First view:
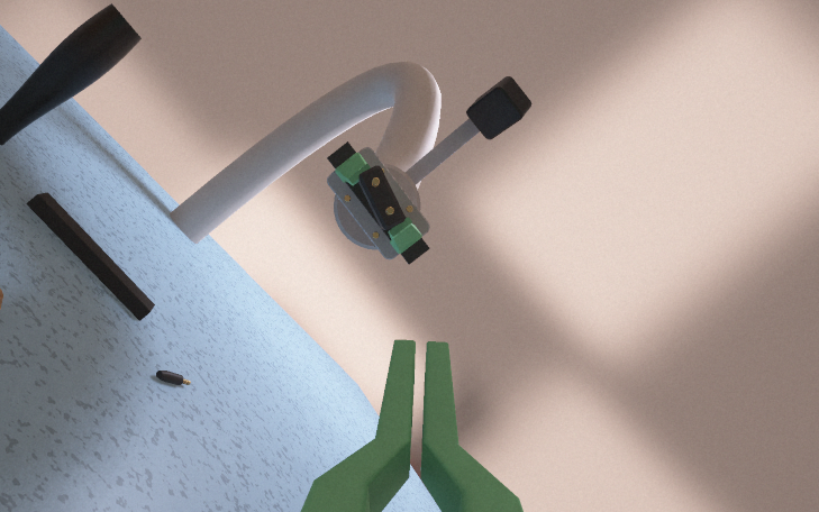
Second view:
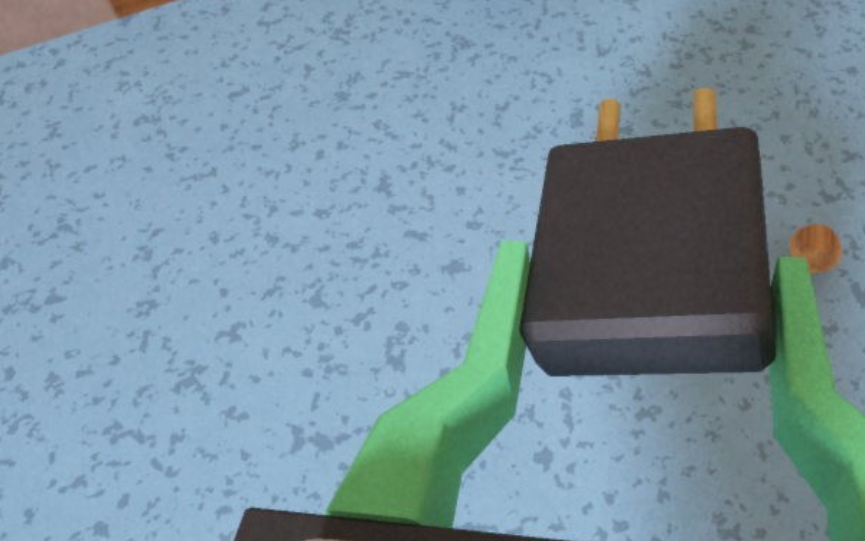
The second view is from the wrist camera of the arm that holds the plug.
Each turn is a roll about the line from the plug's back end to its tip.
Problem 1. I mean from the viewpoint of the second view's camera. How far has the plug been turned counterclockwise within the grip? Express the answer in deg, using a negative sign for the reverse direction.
11

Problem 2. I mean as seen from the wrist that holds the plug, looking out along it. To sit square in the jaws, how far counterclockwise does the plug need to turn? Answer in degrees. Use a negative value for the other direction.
-11

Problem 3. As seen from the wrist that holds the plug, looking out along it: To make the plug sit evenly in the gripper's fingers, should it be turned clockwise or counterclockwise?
Clockwise

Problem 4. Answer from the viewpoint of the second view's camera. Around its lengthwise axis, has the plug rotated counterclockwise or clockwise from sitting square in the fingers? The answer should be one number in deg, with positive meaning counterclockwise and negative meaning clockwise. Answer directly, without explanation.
11
